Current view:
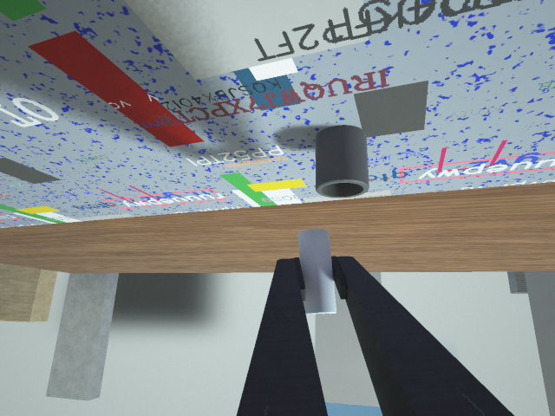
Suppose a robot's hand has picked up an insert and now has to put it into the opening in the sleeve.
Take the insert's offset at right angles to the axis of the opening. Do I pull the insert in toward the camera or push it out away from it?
Pull it in toward the camera, 11.5 mm.

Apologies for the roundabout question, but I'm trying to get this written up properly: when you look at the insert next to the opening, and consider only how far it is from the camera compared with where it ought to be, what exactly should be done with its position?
Move it closer to the camera

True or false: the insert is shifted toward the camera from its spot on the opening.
False

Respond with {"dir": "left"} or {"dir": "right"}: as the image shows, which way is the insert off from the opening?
{"dir": "left"}

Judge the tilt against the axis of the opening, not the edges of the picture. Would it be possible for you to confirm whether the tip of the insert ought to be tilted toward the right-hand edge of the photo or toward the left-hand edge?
It ought to be tilted toward the right-hand edge.

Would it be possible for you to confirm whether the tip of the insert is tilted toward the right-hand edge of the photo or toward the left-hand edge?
It is tilted toward the left-hand edge.

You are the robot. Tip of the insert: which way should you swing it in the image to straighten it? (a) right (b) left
a
